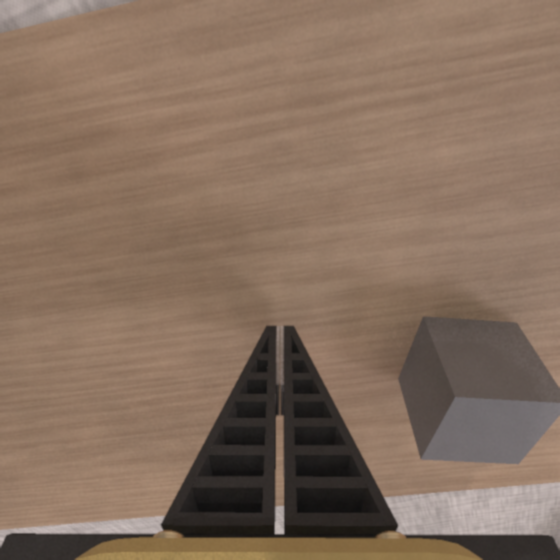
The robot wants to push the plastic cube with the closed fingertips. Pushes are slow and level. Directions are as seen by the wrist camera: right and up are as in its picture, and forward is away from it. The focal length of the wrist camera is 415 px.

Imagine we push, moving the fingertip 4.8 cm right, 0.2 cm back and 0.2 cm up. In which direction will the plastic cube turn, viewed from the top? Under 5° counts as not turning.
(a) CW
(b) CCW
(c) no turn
a

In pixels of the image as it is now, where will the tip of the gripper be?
[445, 335]

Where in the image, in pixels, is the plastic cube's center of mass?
[470, 389]

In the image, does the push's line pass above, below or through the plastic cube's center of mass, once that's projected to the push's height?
Above it
